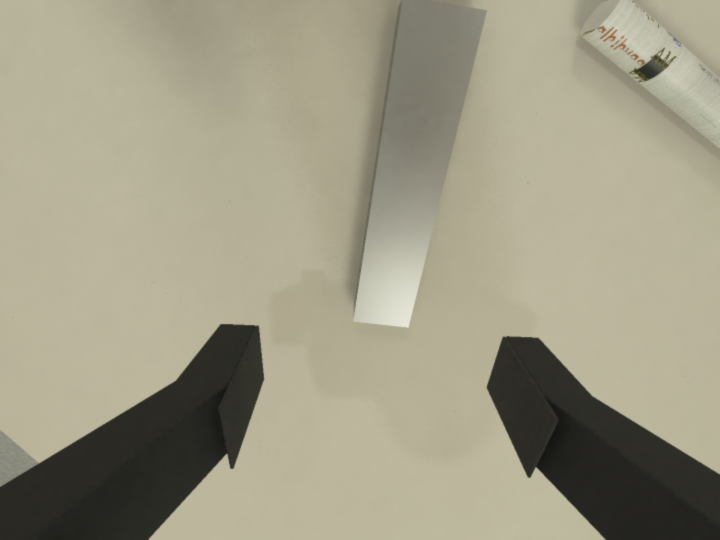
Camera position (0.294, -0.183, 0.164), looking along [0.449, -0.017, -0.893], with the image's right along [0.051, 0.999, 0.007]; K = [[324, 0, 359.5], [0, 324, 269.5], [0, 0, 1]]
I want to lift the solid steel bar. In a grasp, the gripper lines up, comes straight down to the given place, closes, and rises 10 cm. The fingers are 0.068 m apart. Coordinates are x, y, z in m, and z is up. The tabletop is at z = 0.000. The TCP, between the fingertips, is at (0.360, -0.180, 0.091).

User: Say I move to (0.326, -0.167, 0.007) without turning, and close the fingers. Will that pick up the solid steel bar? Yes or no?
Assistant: Yes
